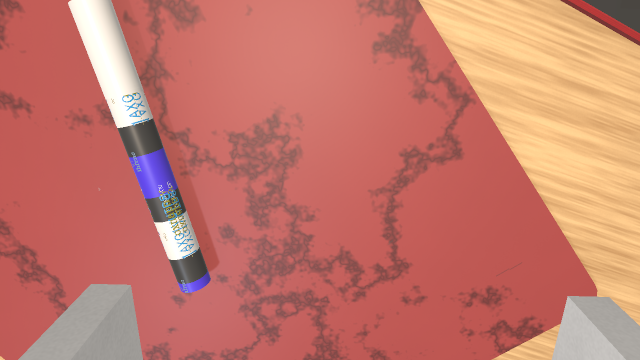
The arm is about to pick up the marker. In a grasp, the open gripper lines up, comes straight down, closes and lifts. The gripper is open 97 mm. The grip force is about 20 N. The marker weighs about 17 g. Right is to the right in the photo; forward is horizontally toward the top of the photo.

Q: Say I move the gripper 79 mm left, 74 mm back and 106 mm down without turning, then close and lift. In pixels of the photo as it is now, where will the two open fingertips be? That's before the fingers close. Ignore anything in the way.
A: [101, 305] and [279, 310]

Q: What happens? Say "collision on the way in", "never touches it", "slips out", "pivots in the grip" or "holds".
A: never touches it

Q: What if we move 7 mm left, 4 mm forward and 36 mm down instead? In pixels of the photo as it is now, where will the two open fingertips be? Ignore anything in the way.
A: [166, 238] and [475, 246]

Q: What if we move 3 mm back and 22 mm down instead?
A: [174, 280] and [512, 289]

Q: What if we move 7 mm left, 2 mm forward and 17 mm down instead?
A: [141, 276] and [498, 285]
